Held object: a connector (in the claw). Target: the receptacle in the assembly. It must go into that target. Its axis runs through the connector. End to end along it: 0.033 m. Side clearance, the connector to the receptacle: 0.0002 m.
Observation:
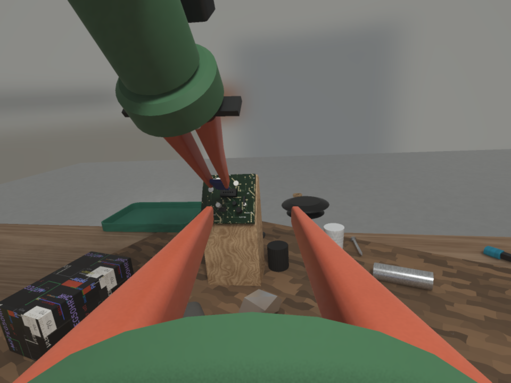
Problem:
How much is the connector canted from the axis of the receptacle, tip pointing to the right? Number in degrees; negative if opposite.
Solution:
0
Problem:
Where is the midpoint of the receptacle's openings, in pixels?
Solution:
[228, 192]
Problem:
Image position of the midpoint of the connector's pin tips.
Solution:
[224, 189]
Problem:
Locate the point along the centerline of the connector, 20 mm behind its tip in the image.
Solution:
[219, 184]
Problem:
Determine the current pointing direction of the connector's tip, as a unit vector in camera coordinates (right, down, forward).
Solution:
[0.17, 0.28, 0.94]
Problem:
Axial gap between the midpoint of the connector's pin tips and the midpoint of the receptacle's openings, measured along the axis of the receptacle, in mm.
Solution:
Hard to tell at this size: about 0 to 19 mm. A closer look would help.
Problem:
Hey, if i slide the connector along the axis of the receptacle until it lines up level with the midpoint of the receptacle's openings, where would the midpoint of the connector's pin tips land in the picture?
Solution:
[227, 192]
